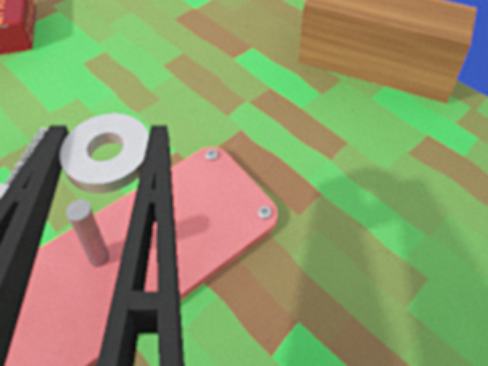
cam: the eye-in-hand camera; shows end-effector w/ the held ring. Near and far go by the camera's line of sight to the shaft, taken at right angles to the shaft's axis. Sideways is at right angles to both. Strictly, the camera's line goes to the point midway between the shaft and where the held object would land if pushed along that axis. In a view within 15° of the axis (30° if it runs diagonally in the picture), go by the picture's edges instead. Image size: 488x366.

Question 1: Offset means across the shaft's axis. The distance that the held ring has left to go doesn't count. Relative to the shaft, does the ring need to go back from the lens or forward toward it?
Back from the lens, 10.1 mm.
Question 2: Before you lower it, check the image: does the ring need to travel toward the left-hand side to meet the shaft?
Yes
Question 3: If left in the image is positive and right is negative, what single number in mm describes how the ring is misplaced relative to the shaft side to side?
-12.4 mm
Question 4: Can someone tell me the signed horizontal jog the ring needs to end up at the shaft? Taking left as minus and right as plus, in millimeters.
-12.4 mm
